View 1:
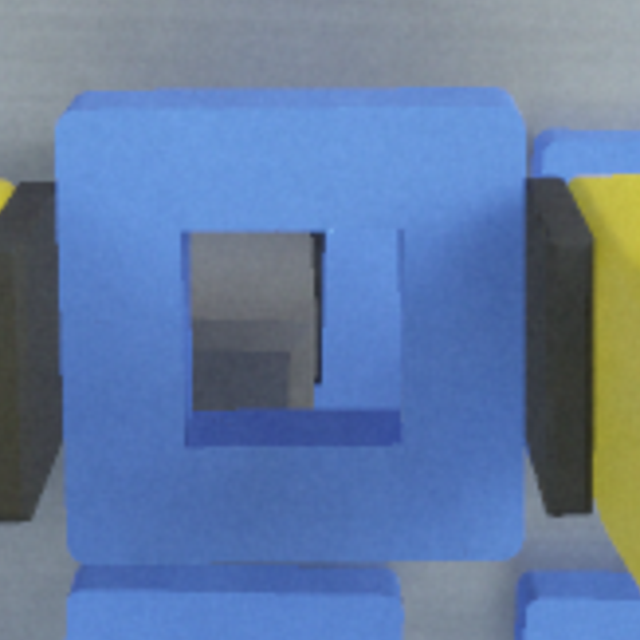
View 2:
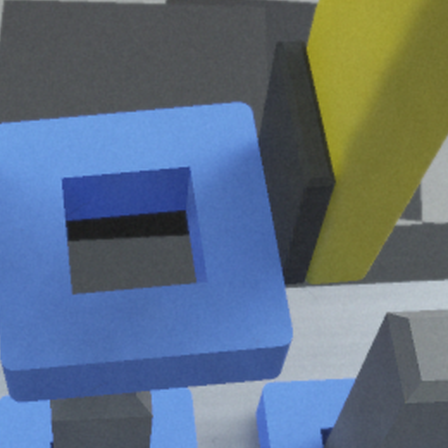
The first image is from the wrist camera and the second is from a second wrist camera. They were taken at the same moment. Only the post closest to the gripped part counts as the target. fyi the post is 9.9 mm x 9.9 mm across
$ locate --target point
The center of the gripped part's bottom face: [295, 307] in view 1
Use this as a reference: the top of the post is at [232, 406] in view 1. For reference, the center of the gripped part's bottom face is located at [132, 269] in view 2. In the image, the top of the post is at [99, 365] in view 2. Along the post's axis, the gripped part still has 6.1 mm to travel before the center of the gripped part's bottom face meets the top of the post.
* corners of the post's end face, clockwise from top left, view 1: [176, 349], [289, 351], [287, 462], [174, 460]
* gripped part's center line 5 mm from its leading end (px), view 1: [293, 326]
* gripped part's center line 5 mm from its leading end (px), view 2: [132, 244]
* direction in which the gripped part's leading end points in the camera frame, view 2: [0.04, 0.47, 0.88]
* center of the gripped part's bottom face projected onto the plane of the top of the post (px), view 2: [130, 298]
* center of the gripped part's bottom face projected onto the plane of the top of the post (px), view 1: [295, 289]
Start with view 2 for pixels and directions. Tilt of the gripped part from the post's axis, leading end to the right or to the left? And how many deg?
right, 1°
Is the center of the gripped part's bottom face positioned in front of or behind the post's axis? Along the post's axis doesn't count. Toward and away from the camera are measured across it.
behind
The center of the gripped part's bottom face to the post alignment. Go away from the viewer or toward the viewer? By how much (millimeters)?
toward, 7.3 mm
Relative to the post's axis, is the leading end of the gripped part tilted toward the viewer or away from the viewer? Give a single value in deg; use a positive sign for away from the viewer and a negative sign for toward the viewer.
2
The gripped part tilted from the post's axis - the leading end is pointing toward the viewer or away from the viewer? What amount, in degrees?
away, 2°
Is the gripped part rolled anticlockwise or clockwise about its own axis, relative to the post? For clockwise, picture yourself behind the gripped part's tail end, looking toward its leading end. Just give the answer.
anticlockwise
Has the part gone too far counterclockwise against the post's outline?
Yes
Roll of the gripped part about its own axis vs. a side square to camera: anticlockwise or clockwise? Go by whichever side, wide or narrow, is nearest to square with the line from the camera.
anticlockwise
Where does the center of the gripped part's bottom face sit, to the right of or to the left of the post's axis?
right
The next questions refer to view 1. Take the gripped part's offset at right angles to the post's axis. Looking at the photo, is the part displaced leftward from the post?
No
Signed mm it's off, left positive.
-3.8 mm
